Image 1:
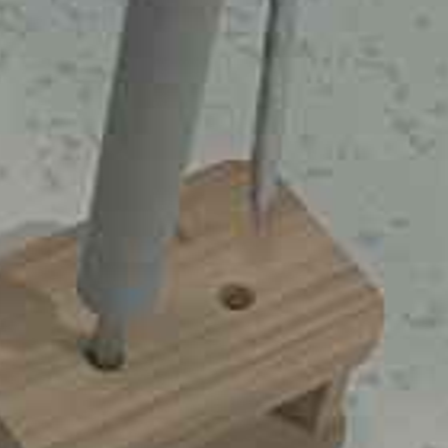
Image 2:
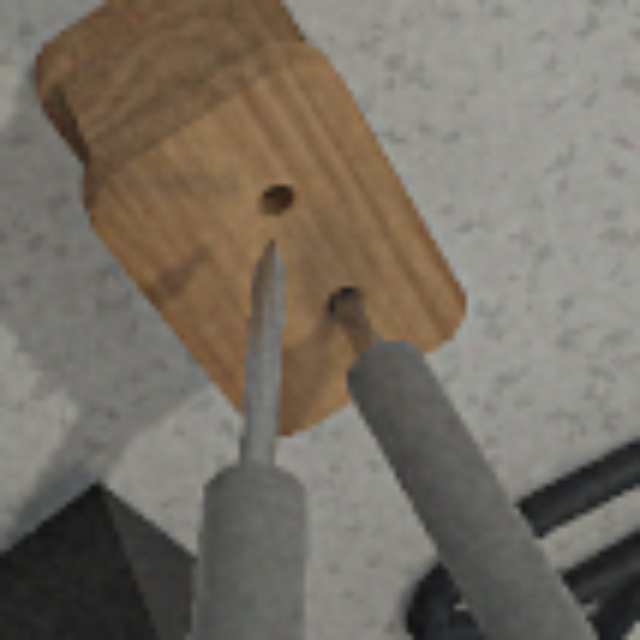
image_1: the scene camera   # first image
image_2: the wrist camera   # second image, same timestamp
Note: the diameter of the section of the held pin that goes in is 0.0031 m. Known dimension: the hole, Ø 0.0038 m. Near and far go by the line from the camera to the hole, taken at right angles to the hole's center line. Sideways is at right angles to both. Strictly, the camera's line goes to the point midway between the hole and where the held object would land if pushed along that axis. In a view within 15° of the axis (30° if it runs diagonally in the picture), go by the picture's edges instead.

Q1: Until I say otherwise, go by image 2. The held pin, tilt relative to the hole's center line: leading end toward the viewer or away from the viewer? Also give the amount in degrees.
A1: Away, 9°
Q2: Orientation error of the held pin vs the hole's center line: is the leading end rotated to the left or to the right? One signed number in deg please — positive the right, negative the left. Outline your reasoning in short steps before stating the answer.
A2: Leading end at (271, 242)
30 mm back along its center line: (257, 457)
If it were straight, that would be at (385, 445)
The difference has a component of 116.4 px to the left
At about 11.8 px/mm, that's 116.4 / 11.8 = 9.9 mm
Its back end leans asin(9.9 / 30) = 19° that way, so its leading end points to the right
Final answer: +19
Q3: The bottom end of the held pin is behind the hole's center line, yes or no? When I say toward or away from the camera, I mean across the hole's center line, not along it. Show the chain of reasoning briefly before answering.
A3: Image 2: leading end at (271, 242), hole at (277, 202)
Image 1: leading end at (257, 225), hole at (236, 295)
Let g be the gap along the axis, d the offset away from image 2's camera, and s the offset to the right in image 2
s ≈ -2.5 mm
In image 2 it looks 3.0 mm out along the axis: 0.65 g + 0.76 d + 0.01 s = 3.0
In image 1 it looks 7.9 mm out along the axis: 0.62 g - 0.54 d - 0.57 s = 7.9
Solving: g = 8.0 mm, d = -2.8 mm
Final answer: No
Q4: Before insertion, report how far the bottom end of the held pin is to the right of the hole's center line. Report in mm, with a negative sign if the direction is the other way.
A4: -2.5
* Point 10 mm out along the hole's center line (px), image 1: (250, 239)
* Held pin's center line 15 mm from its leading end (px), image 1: (271, 102)
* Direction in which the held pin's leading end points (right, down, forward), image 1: [-0.02, 0.86, 0.50]
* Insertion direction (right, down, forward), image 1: [-0.04, 0.62, 0.78]
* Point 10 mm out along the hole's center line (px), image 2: (310, 259)
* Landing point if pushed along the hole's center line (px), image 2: (245, 196)
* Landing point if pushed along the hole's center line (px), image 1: (245, 270)
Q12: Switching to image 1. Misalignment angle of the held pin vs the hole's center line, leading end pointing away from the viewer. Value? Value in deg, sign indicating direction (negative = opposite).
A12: -20
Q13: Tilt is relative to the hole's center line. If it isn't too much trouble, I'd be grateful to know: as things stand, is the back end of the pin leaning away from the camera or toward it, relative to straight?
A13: Away
